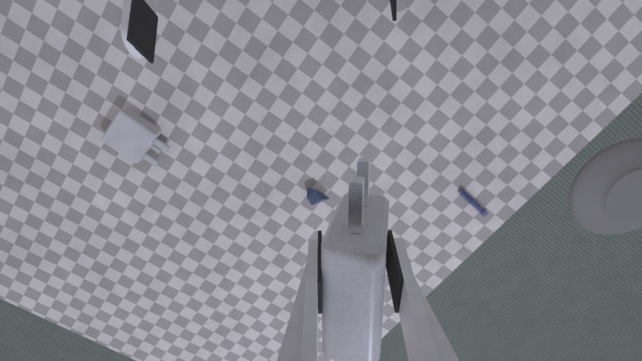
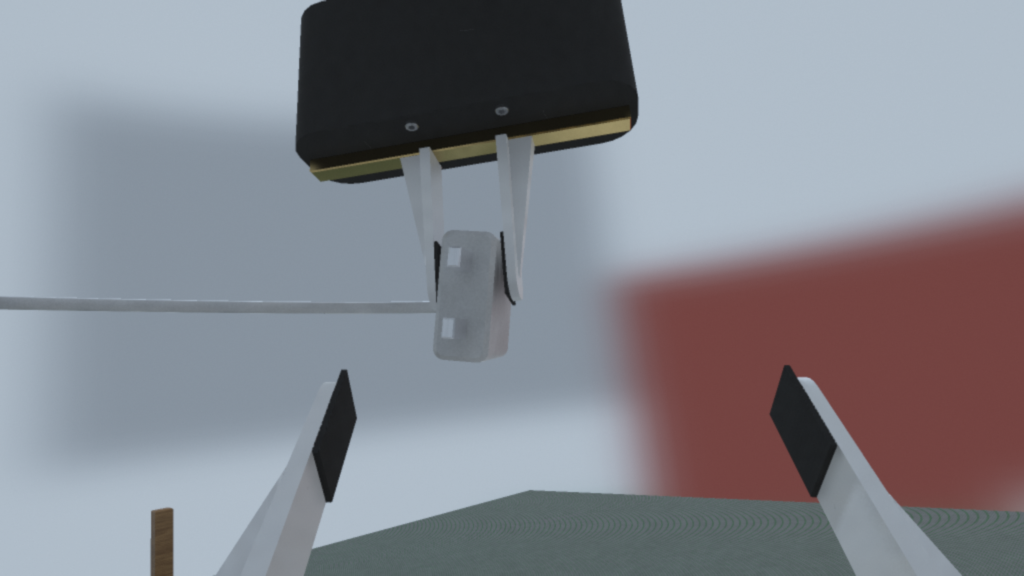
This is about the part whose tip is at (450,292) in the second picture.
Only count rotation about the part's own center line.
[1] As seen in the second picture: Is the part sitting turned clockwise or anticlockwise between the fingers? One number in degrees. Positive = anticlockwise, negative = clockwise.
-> -11.4
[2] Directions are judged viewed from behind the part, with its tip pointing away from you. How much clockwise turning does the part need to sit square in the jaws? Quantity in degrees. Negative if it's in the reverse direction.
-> 11.4
